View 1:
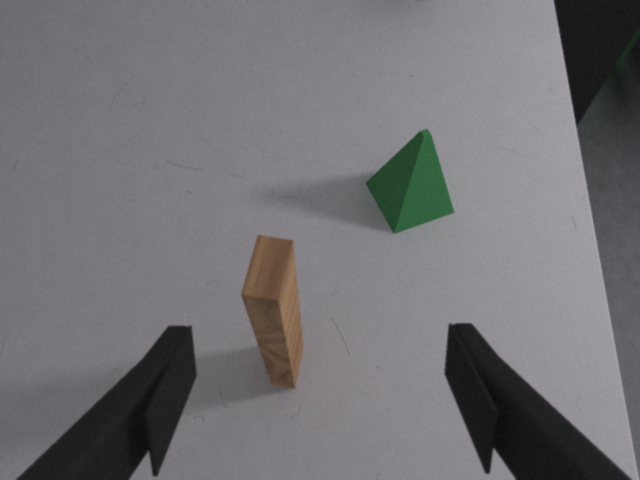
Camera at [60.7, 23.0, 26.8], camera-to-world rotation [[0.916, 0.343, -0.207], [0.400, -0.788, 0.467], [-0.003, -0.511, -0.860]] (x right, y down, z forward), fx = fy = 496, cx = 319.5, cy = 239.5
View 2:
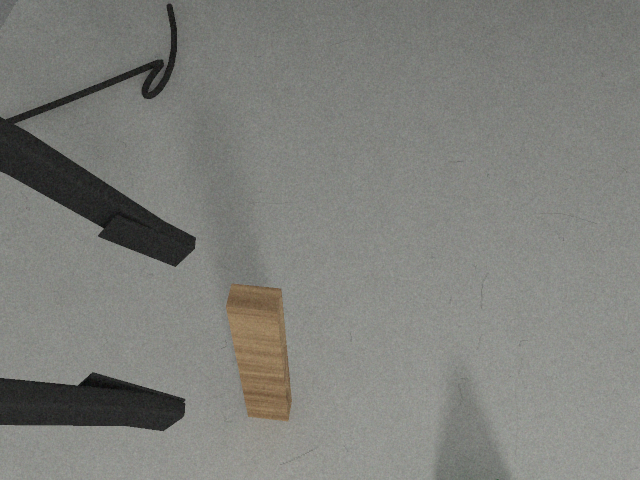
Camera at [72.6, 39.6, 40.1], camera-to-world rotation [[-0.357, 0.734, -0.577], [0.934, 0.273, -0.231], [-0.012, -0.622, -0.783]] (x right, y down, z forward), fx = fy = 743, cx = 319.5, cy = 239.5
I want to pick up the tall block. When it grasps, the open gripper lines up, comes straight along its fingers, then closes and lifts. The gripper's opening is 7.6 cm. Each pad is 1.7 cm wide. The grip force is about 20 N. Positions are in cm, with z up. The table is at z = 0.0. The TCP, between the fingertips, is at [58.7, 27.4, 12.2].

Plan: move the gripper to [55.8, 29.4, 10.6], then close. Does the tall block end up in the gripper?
Yes

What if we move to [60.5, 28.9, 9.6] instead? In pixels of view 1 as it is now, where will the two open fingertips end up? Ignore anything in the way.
[275, 354] and [489, 352]

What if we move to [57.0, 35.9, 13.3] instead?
[265, 119] and [470, 117]

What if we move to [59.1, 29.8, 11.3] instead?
[245, 299] and [469, 297]

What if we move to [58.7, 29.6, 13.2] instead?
[225, 275] and [473, 273]

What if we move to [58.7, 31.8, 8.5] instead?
[270, 282] and [457, 281]

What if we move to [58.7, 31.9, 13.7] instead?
[258, 208] and [496, 206]

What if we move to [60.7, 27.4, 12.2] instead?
[253, 377] and [512, 375]

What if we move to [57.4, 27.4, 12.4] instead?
[155, 332] and [404, 330]
